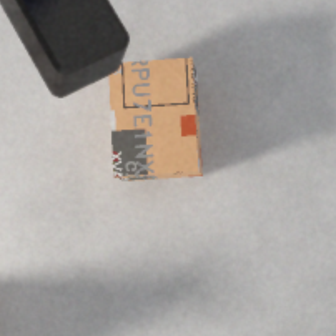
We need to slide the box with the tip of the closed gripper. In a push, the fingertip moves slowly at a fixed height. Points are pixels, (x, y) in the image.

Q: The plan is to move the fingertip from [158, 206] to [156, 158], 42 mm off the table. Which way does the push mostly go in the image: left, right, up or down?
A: up

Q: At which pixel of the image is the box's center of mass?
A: [157, 121]

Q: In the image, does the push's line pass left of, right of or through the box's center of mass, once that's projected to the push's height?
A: Through it

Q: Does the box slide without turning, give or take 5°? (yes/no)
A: yes
